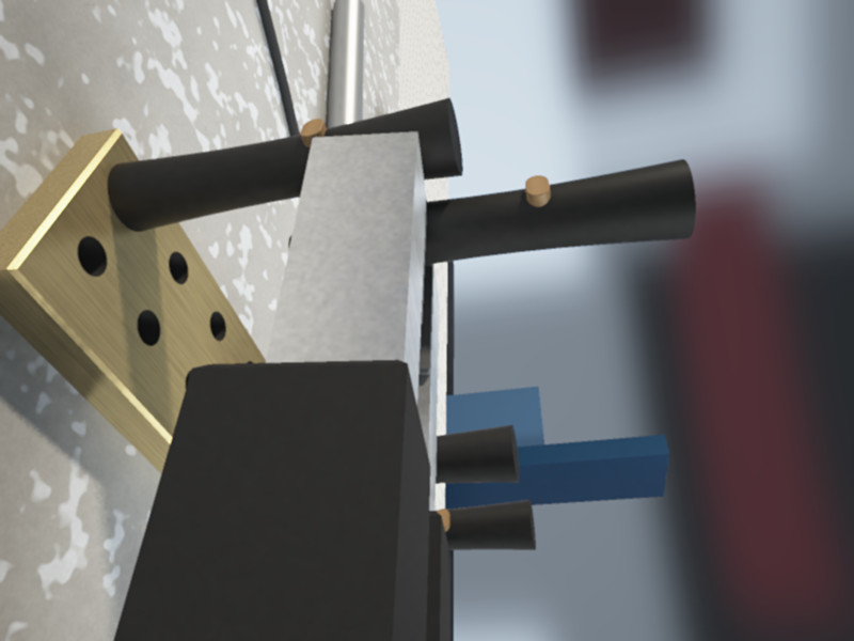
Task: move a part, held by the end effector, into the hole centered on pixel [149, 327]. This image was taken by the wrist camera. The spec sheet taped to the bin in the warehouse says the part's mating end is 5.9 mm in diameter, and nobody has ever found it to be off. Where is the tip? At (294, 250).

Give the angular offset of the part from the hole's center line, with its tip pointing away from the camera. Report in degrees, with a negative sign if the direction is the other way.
-2

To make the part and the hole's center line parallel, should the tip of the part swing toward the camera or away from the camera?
Away

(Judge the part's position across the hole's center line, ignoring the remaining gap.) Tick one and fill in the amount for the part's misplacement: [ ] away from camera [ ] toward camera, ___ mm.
Away from camera, 2 mm

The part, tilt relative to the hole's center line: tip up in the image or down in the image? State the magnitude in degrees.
1 degree up

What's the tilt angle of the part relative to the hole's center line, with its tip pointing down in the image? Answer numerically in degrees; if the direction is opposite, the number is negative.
-1
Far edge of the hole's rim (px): (160, 325)
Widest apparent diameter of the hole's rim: 37 px
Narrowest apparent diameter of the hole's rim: 23 px
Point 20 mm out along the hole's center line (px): (249, 313)
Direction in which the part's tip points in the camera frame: [-0.98, 0.11, 0.16]
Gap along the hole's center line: 2.9 cm
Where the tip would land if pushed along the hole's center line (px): (146, 274)
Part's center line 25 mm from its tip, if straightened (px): (434, 228)
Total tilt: 2 degrees
